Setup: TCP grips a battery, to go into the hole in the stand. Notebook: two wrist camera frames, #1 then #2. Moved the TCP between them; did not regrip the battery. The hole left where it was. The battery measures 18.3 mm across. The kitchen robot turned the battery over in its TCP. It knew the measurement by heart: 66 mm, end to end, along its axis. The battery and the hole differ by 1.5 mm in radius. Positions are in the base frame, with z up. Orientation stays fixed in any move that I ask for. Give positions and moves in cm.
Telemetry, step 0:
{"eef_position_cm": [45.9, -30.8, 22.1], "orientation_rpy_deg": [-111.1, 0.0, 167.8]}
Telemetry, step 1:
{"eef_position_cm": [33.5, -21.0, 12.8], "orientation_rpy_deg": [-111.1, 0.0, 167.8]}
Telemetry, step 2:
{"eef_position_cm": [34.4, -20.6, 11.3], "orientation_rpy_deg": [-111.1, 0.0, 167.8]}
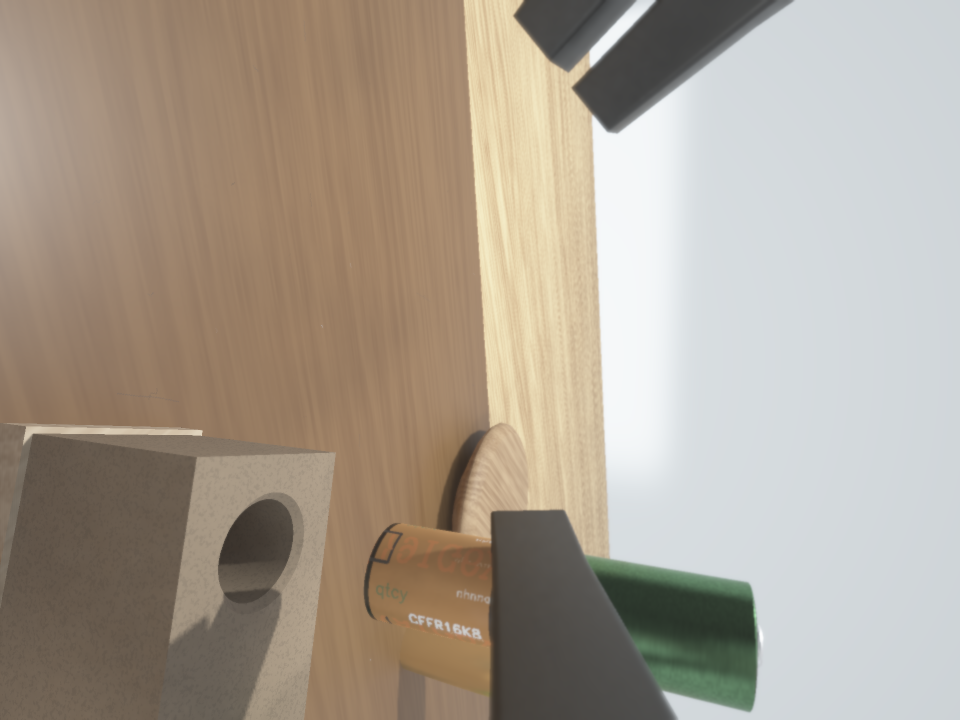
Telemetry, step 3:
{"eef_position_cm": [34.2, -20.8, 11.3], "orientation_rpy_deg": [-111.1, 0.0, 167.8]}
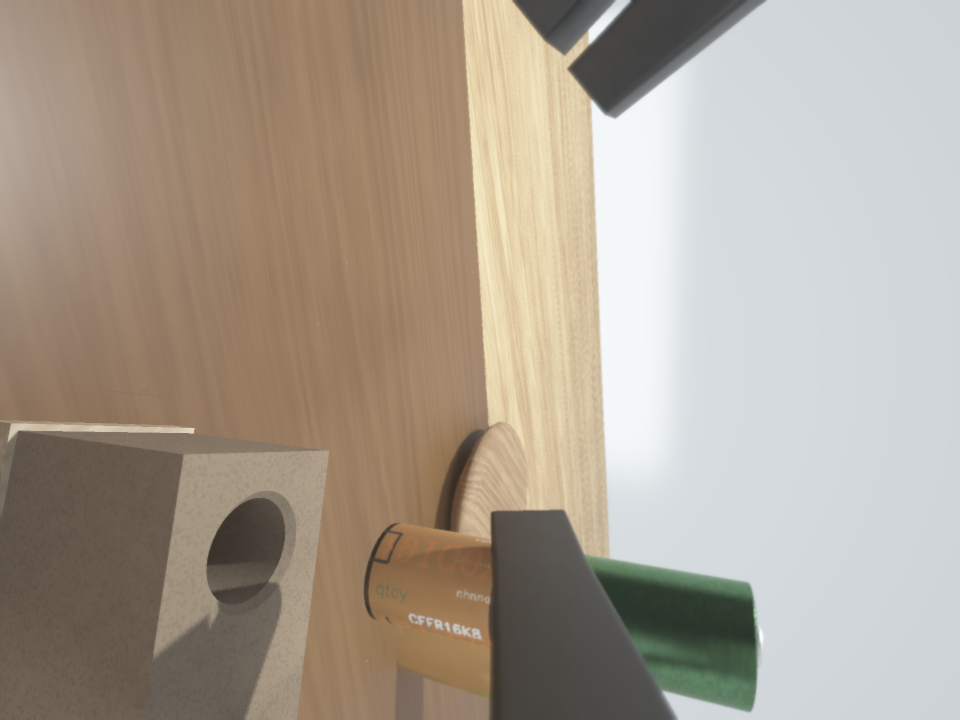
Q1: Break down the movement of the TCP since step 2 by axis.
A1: [-0.2, -0.2, 0.0]
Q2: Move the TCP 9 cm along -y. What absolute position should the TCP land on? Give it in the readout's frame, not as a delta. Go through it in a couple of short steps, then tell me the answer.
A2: Now at [34.2, -20.8, 11.3]
Move by [0.0, -9.0, 0.0]
x: 34.2 + 0.0 = 34.2
y: -20.8 - 9.0 = -29.8
z: 11.3 + 0.0 = 11.3
Final answer: [34.2, -29.8, 11.3]
